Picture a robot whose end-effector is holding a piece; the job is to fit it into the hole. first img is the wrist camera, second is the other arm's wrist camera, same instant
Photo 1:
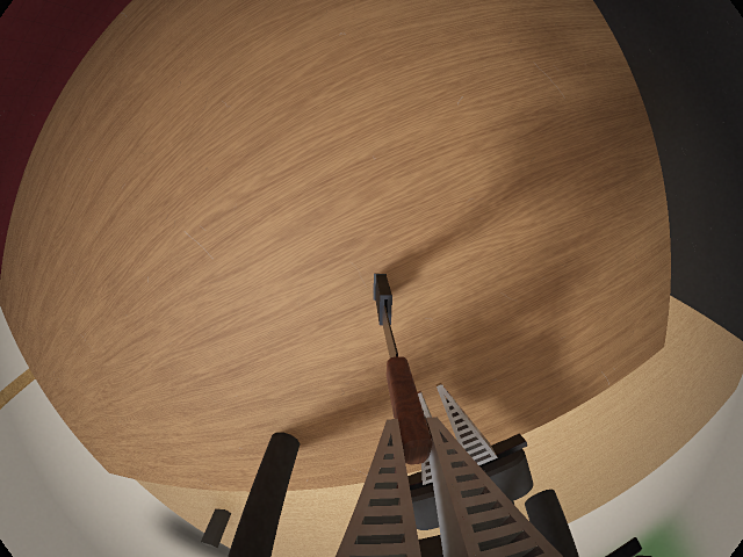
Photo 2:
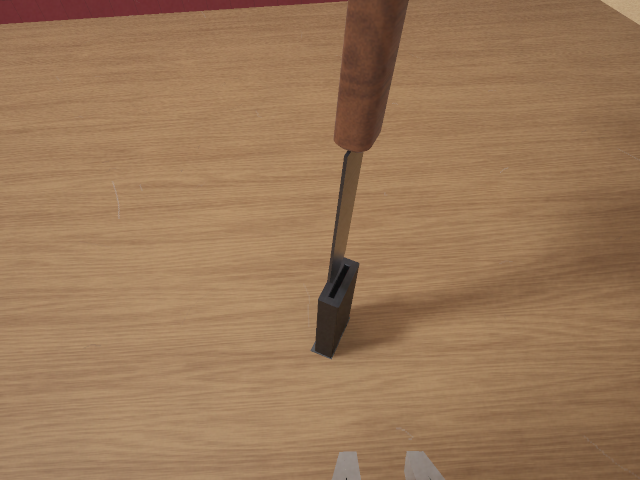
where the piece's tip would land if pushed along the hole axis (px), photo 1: (382, 310)
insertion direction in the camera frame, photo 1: [-0.04, -0.33, 0.94]
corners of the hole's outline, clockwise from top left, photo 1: (384, 299), (387, 299), (386, 321), (383, 321)
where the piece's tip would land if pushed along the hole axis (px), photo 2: (334, 279)
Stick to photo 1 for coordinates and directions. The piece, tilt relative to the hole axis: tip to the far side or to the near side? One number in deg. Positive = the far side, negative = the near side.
0
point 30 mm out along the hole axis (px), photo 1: (389, 330)
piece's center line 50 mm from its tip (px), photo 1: (391, 347)
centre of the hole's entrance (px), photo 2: (339, 280)
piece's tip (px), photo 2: (334, 277)
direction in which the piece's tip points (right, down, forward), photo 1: [-0.07, -0.32, 0.95]
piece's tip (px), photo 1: (382, 311)
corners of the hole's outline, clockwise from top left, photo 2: (345, 264), (349, 266), (333, 297), (329, 296)
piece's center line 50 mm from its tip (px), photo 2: (348, 189)
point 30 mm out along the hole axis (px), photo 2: (345, 234)
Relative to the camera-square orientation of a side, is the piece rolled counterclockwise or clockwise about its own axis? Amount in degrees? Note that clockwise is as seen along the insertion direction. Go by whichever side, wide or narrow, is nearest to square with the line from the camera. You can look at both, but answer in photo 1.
clockwise, 14°
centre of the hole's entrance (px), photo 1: (385, 310)
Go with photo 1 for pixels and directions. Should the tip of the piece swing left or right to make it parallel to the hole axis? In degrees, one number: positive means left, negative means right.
-1
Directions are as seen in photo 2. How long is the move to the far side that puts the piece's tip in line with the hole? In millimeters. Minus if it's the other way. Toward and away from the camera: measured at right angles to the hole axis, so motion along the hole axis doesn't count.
-0.5
